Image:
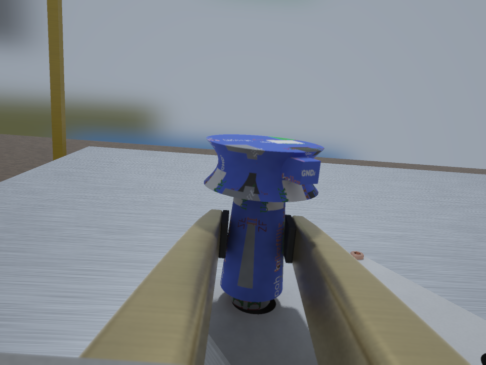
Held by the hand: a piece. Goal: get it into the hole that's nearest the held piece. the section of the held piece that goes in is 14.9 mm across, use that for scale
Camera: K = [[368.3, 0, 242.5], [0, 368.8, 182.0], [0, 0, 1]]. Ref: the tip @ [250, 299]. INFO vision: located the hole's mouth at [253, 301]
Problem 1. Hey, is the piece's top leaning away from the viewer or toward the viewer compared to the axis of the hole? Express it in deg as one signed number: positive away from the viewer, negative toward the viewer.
0
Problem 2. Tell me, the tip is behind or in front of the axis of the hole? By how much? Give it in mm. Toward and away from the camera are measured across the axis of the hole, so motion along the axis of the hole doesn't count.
Behind, 1 mm
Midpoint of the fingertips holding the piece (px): [255, 228]
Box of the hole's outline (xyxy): [231, 289, 276, 314]
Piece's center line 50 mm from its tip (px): [262, 167]
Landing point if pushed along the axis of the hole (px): [249, 299]
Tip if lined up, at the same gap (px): [253, 301]
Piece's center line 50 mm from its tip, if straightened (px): [262, 167]
